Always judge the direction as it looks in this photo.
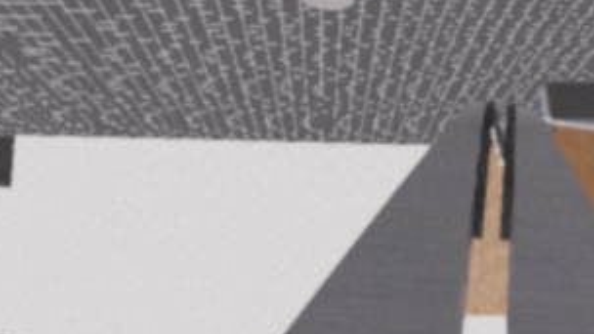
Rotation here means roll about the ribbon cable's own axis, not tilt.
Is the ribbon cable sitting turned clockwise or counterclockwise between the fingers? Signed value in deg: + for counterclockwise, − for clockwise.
+18

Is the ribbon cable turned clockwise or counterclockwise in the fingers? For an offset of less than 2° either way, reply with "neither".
counterclockwise
